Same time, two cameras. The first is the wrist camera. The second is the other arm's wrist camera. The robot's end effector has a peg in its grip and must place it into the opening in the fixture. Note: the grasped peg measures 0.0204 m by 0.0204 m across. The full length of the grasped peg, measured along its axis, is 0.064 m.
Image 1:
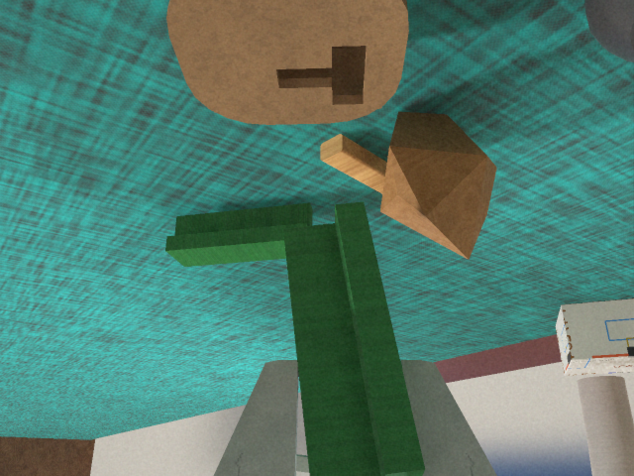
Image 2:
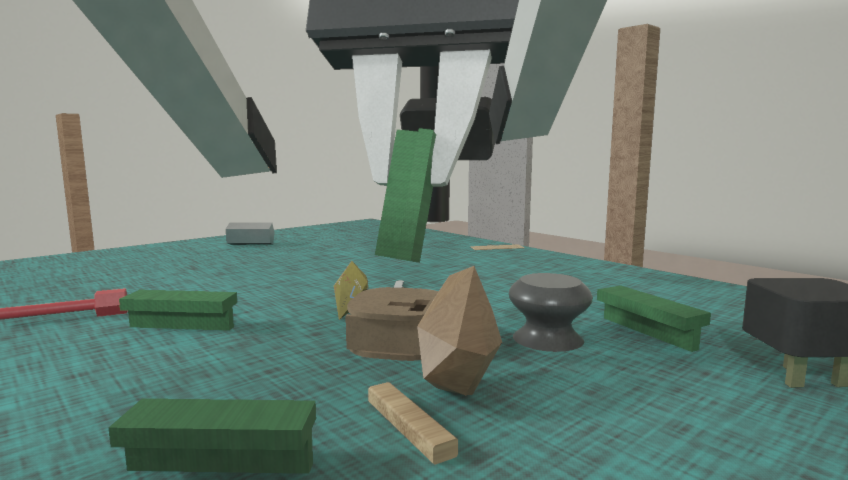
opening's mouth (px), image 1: (321, 78)
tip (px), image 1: (322, 231)
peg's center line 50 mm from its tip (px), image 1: (353, 420)
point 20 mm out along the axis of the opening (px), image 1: (322, 147)
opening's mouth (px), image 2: (407, 304)
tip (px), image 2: (395, 258)
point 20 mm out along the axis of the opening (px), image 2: (407, 269)
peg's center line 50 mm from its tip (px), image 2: (412, 160)
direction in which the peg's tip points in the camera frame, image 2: [-0.17, 0.98, -0.04]
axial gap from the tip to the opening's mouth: 30.7 mm
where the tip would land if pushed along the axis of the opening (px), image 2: (396, 317)
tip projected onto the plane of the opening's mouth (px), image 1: (321, 132)

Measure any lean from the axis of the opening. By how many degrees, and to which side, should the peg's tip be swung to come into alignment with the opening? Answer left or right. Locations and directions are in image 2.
10.3 degrees, right

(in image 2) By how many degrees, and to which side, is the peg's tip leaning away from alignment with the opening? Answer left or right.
10.3 degrees, left

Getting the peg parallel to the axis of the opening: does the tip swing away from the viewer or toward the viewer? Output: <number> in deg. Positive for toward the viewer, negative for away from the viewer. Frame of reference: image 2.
-12.1

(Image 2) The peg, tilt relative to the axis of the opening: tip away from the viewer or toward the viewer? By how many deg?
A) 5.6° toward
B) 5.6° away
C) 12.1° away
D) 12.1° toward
D

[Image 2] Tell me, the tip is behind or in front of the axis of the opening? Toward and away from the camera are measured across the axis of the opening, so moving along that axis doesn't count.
in front

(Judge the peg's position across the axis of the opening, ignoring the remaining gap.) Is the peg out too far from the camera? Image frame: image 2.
No

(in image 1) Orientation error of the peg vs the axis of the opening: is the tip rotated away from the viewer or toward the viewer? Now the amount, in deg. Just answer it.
away, 14.3°
